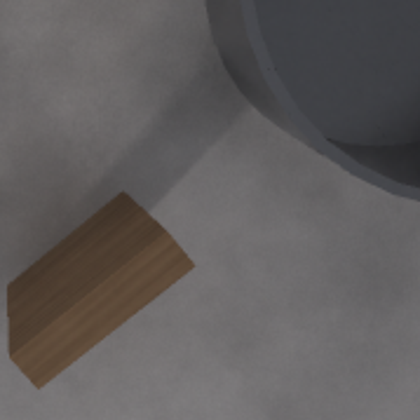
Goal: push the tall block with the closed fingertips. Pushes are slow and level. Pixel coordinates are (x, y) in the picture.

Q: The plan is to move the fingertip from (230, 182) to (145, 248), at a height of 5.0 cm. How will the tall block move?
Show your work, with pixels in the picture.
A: In the picture, it goes mostly left.
The center of mass is at (86, 277). Projected to the push's height, it's at (91, 290).
The push's line passes through the center of mass.
Pushing left, through the center of mass, slides it with almost no turn.
Answer: It slides along with almost no turn.
